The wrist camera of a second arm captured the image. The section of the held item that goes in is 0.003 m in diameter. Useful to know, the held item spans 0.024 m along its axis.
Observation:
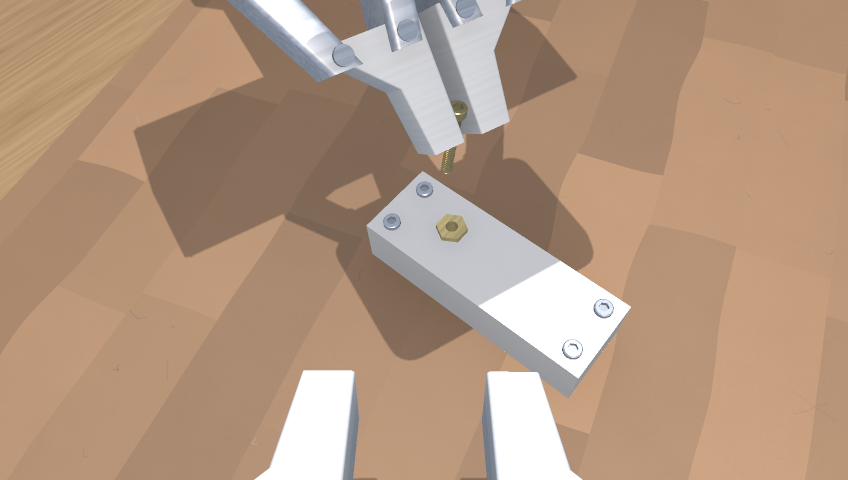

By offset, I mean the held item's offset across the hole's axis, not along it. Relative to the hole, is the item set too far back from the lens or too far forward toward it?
Too far back from the lens, 2 mm.
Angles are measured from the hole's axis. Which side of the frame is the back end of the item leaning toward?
Right
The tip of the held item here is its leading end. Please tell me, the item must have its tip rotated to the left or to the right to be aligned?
To the right.
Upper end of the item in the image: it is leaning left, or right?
right
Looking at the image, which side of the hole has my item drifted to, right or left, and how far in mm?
Left, 1 mm
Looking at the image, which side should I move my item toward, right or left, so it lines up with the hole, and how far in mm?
Right, 1 mm
